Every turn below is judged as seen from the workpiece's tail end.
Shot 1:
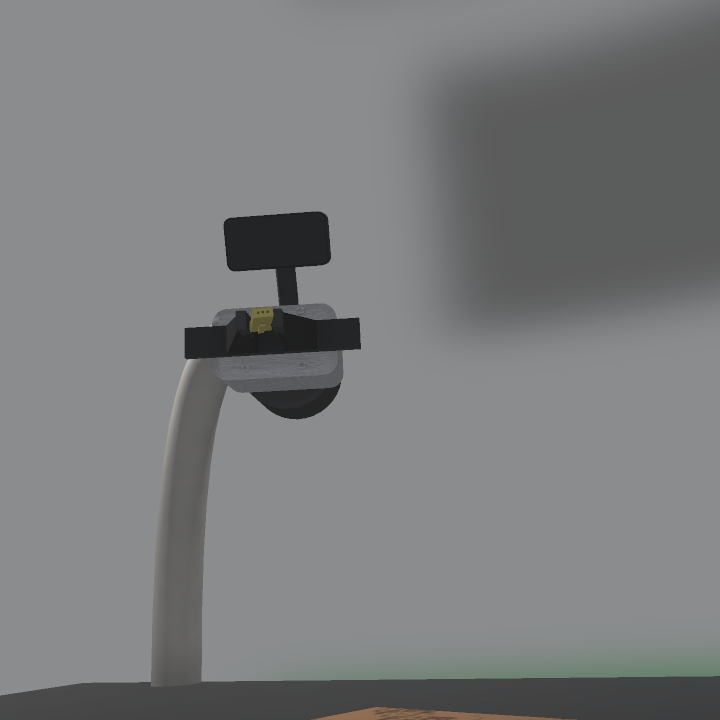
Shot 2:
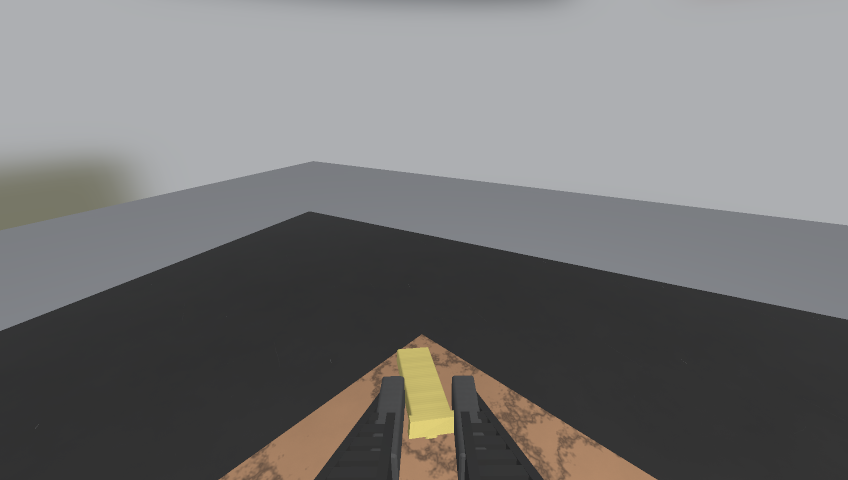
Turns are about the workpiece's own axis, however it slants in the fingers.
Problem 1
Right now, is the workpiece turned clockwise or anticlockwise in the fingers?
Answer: Clockwise
